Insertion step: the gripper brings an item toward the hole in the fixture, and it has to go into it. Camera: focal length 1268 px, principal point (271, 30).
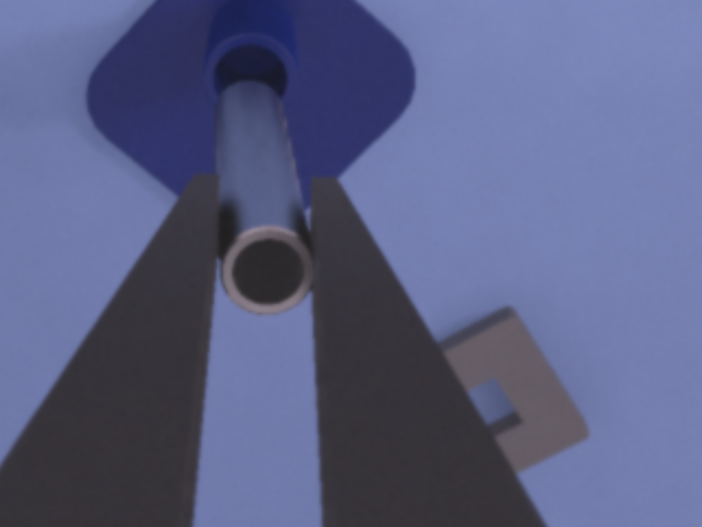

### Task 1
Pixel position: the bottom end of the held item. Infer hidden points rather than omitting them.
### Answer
(248, 114)
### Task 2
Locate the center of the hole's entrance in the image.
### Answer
(250, 79)
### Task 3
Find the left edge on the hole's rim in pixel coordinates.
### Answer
(213, 78)
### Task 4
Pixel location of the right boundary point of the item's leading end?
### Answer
(283, 115)
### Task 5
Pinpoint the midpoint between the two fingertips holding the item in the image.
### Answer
(265, 207)
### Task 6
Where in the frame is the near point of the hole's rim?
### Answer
(251, 44)
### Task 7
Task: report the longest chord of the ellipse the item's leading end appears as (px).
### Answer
70 px
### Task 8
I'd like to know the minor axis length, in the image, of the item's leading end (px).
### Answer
66 px
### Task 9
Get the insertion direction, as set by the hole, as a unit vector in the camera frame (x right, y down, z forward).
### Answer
[0.00, -0.31, 0.95]
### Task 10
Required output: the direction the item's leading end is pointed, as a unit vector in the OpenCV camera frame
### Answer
[-0.06, -0.25, 0.97]
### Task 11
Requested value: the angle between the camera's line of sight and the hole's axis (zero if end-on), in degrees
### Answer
20°
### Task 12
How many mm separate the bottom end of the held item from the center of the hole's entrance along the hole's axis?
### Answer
14 mm
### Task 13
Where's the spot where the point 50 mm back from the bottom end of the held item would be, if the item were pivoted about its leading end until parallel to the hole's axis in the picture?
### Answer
(243, 259)
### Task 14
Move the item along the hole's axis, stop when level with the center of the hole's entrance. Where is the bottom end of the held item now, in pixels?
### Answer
(249, 85)
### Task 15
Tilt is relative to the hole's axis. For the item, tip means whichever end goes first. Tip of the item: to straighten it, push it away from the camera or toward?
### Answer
Toward
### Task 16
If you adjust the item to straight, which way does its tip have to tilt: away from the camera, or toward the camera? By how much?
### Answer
Toward the camera, 4 degrees
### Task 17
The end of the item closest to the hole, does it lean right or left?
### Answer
It leans left.
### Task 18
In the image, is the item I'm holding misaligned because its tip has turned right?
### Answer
No
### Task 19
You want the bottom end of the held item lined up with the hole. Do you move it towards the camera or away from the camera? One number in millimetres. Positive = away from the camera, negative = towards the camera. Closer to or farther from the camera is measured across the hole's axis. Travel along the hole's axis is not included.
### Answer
-1
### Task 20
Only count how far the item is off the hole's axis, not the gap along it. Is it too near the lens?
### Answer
No
